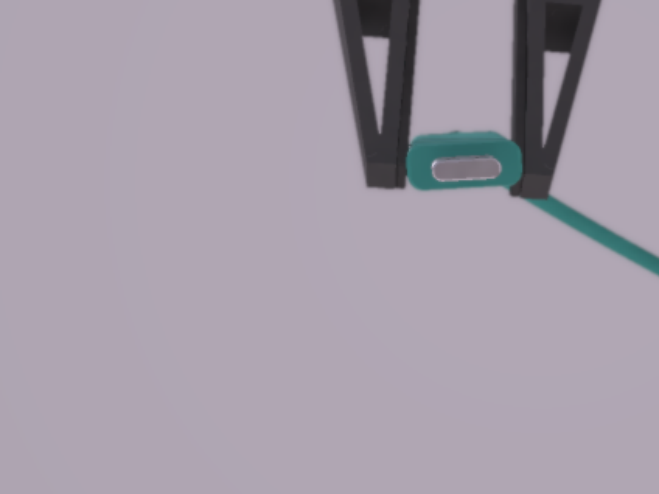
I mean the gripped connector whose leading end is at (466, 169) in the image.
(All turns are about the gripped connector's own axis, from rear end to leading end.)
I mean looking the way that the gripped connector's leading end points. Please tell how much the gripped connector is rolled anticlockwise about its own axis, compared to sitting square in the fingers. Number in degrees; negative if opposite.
-7
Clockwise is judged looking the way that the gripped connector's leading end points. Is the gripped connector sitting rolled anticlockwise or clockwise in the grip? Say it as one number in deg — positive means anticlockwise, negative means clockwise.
-7
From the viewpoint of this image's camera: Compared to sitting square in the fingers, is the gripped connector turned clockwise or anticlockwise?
anticlockwise
